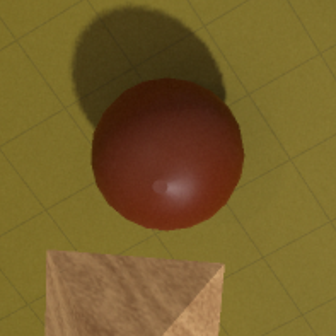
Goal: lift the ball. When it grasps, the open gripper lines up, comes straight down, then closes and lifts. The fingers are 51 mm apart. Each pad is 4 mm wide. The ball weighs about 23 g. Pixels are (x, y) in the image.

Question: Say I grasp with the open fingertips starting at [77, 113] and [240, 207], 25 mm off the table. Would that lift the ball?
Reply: Yes.
